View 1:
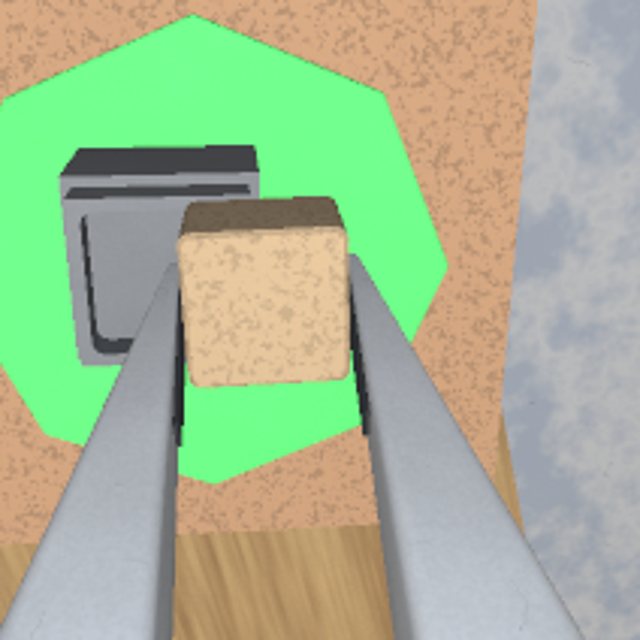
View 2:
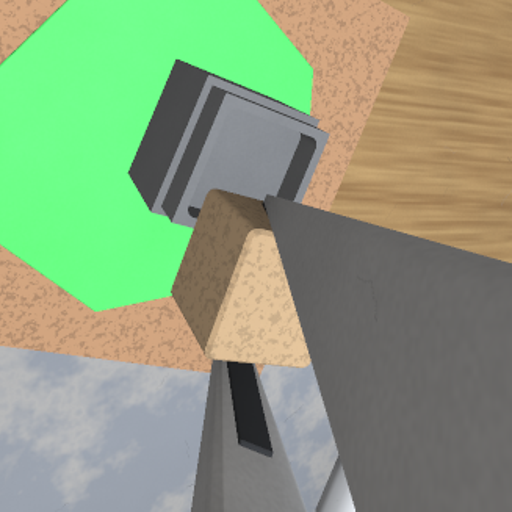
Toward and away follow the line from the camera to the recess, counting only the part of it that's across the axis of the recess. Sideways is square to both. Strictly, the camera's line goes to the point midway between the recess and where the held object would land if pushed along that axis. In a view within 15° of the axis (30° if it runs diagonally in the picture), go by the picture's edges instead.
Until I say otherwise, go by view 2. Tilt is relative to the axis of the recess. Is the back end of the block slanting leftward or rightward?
It slants rightward.

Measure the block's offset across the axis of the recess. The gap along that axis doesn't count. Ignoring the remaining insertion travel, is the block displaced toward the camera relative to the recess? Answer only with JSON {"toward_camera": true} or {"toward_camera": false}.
{"toward_camera": false}

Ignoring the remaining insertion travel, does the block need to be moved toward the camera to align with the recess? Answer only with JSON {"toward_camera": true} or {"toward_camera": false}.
{"toward_camera": true}

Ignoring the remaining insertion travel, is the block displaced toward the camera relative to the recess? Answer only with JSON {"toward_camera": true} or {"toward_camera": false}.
{"toward_camera": false}

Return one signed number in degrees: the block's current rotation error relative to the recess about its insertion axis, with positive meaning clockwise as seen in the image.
-2

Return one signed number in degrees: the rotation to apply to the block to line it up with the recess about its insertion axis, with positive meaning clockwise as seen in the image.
2

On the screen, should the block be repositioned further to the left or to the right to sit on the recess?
It should be repositioned further to the right.

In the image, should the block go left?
No
